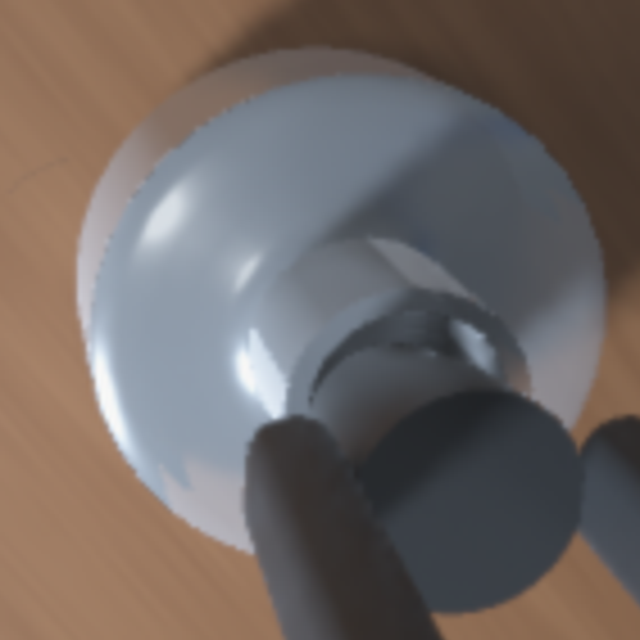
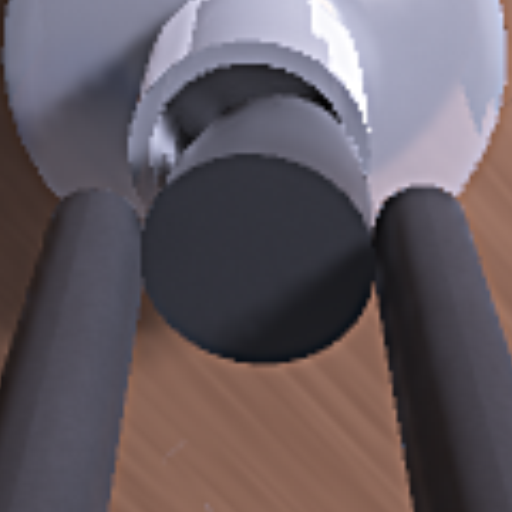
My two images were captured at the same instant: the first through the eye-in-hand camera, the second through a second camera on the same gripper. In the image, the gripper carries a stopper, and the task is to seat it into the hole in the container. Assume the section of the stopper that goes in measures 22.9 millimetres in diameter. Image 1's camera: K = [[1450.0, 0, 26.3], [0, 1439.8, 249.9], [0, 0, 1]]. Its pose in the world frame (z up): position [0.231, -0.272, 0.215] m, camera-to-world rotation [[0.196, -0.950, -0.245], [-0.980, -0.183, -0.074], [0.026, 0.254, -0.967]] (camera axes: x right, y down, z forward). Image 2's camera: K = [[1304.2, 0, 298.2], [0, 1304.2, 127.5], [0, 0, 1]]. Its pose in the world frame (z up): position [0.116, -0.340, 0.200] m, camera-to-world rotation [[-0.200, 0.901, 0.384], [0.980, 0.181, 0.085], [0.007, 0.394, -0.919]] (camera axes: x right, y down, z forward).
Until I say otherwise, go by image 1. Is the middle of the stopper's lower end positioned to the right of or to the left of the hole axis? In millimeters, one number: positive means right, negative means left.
-4
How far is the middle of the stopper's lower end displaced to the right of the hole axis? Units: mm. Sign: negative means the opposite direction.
-4
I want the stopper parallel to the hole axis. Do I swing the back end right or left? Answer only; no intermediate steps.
Left
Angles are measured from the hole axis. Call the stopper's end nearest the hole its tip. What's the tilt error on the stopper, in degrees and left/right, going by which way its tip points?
5° left
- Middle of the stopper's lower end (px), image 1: (386, 420)
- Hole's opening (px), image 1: (408, 407)
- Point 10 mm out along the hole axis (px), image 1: (433, 439)
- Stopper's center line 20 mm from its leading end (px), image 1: (458, 493)
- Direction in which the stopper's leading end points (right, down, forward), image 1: [-0.12, -0.25, 0.96]
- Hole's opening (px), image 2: (249, 155)
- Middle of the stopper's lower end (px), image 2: (279, 168)
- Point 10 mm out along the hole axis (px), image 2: (246, 191)
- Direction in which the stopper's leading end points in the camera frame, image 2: [0.09, -0.39, 0.92]
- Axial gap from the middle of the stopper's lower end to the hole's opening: 4 mm
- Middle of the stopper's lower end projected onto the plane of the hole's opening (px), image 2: (279, 154)
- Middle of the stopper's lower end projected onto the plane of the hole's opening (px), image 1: (377, 408)
